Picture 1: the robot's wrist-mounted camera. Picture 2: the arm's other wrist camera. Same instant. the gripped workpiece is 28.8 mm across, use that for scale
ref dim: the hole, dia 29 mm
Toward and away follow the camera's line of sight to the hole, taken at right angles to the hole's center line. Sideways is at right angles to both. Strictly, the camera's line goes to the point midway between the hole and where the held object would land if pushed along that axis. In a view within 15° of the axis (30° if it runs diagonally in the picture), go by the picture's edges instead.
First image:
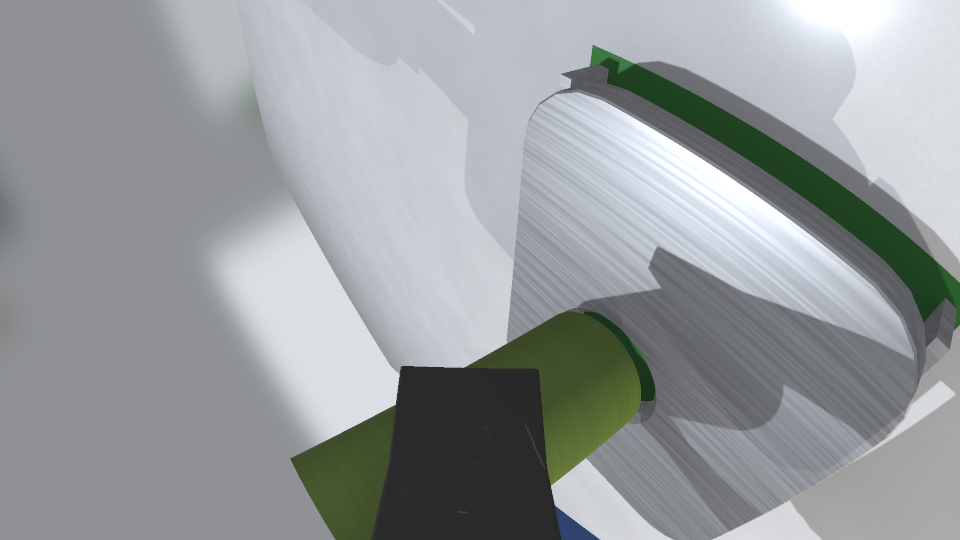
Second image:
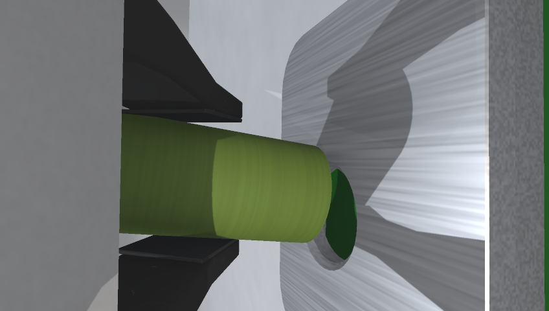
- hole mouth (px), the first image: (603,368)
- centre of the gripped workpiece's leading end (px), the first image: (588,370)
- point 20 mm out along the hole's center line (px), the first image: (540,415)
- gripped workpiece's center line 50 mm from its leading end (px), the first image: (391,498)
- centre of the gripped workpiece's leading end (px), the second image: (304,193)
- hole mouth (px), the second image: (324,214)
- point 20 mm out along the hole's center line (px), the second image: (263,217)
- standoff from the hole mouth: 7.0 mm
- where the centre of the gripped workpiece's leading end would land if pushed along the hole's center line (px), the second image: (325,192)
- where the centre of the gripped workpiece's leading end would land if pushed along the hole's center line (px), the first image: (610,354)

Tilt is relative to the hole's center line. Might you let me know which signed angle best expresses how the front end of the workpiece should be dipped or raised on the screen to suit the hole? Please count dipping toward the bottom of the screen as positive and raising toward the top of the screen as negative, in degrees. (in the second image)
-7°

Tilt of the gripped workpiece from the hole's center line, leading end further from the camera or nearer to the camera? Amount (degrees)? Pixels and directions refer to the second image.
further, 2°

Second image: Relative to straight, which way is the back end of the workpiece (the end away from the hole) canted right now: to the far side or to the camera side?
Camera side

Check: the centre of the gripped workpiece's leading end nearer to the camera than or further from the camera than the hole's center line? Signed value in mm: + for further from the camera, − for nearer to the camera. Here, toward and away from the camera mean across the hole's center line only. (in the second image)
-1.2

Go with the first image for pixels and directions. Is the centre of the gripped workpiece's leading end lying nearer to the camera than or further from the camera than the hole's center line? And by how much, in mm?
nearer, 6.4 mm

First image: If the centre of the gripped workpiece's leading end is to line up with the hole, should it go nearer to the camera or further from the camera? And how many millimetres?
further, 6.4 mm

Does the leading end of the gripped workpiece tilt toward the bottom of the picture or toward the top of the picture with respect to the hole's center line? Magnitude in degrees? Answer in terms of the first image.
down, 1°

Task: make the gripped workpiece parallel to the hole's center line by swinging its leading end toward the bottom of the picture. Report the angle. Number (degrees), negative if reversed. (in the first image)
-1
